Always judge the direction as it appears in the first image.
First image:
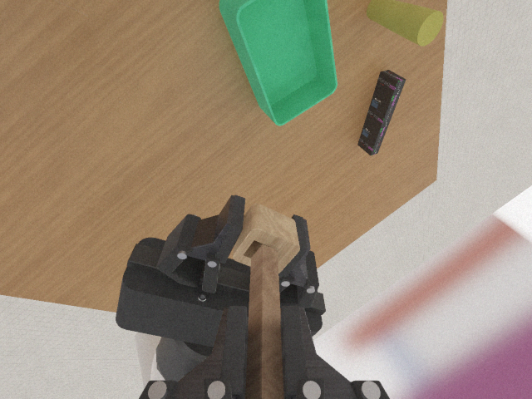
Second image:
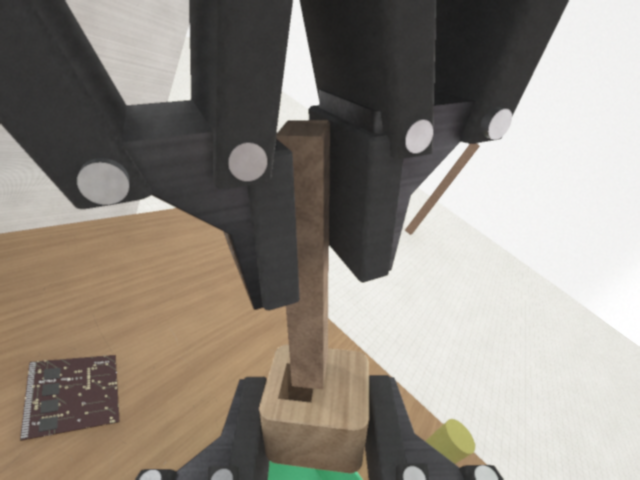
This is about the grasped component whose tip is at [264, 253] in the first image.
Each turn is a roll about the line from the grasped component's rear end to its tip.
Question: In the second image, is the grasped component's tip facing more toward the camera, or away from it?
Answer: away

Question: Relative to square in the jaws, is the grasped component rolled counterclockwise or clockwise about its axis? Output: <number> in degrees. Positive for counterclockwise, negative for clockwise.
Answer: -31

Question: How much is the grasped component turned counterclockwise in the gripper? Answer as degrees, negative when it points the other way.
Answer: -31
